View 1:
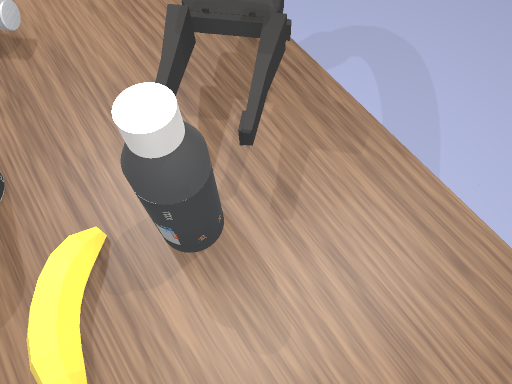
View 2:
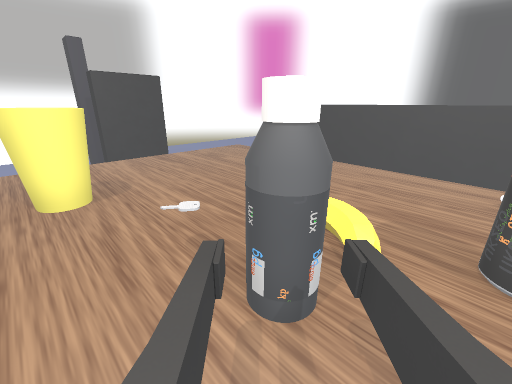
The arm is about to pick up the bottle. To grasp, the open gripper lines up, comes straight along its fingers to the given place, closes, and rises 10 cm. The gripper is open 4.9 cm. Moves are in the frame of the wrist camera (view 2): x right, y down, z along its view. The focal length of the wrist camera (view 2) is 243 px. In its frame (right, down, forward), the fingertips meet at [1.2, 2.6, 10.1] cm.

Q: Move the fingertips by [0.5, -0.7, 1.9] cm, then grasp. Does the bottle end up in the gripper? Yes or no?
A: No
